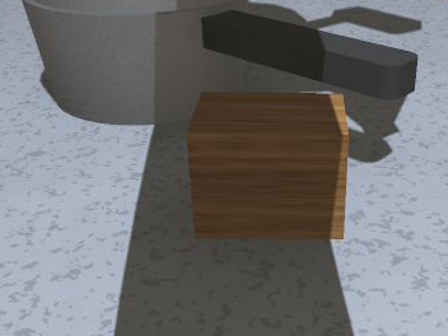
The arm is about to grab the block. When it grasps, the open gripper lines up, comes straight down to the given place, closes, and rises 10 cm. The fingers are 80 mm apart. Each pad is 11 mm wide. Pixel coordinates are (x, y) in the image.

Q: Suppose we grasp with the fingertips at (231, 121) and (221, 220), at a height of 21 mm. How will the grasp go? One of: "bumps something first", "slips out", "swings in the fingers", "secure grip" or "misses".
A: secure grip
